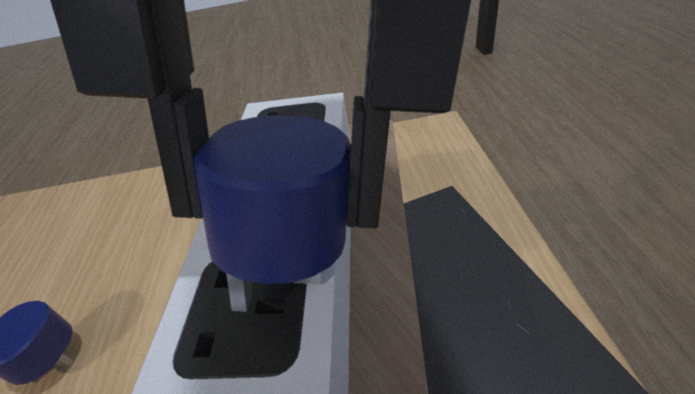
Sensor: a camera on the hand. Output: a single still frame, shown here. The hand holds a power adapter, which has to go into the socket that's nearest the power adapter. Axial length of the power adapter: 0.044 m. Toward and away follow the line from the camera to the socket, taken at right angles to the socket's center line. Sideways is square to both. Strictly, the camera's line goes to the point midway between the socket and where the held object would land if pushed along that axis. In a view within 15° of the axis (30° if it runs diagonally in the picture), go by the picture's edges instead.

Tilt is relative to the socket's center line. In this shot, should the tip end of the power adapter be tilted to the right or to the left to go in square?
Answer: It should be tilted to the right.
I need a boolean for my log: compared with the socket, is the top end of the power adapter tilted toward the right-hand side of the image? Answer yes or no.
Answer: yes
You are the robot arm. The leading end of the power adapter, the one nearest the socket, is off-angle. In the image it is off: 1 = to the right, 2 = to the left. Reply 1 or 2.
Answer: 2
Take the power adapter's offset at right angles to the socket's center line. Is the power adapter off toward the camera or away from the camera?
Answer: away from the camera
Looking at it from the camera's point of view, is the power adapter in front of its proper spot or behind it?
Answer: behind
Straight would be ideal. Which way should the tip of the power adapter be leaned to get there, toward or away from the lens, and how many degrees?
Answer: Away from the lens, 6°
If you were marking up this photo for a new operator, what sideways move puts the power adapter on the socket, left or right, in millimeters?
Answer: Left, 13 mm
